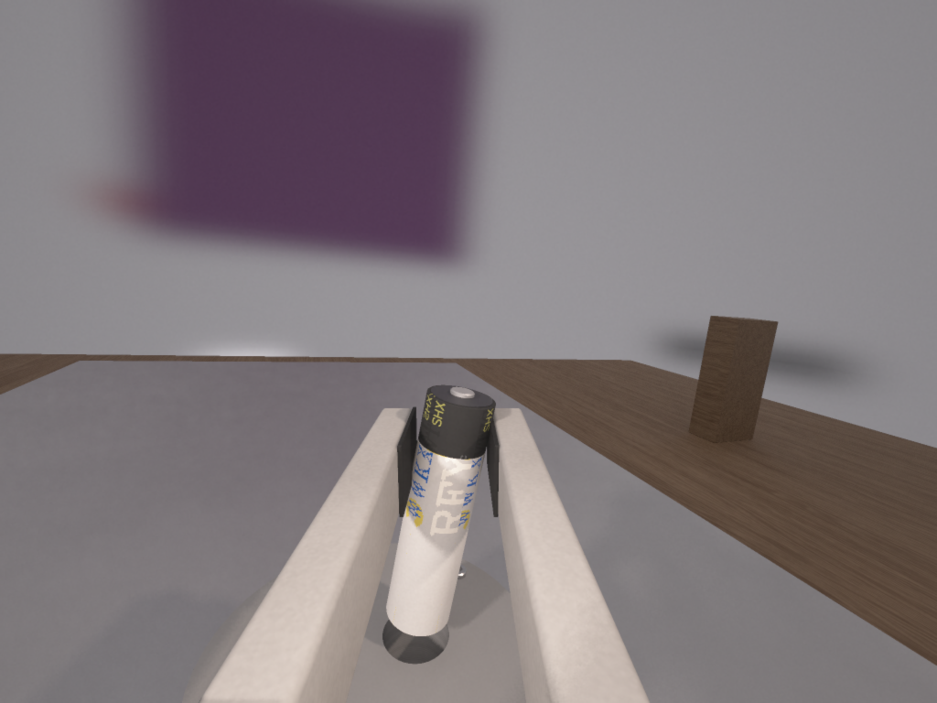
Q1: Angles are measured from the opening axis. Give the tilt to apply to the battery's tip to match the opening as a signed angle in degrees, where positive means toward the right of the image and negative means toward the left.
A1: +6°
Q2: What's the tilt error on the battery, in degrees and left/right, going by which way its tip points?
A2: 6° left
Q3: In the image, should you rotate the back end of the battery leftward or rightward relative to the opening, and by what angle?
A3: Leftward, 6°
